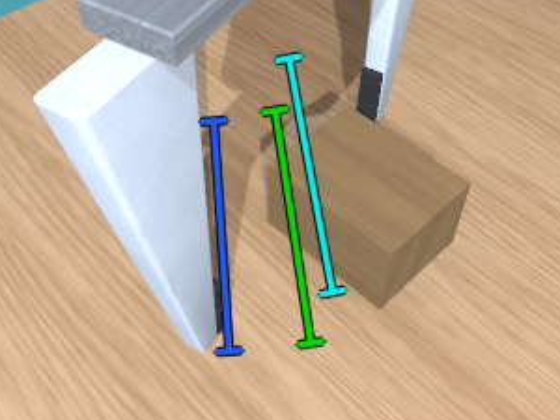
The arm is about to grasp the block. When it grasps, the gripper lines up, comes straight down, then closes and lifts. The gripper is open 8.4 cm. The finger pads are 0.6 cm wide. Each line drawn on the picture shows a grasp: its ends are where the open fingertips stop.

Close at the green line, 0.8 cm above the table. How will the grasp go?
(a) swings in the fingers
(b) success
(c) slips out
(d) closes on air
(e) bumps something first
c
